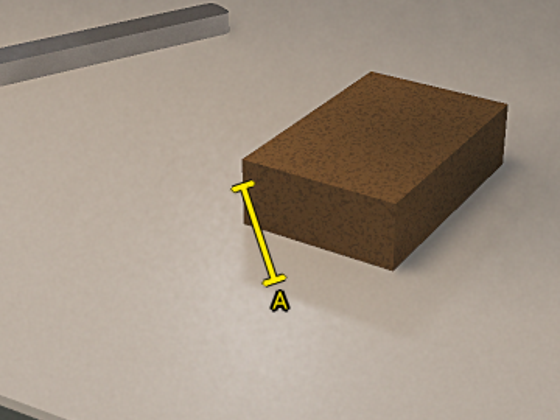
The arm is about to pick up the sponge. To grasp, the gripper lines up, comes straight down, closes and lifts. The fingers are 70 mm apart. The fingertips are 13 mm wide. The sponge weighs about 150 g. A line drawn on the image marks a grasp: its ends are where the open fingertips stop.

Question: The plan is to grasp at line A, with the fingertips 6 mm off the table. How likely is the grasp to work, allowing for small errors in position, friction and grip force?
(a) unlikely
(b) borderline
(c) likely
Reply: a
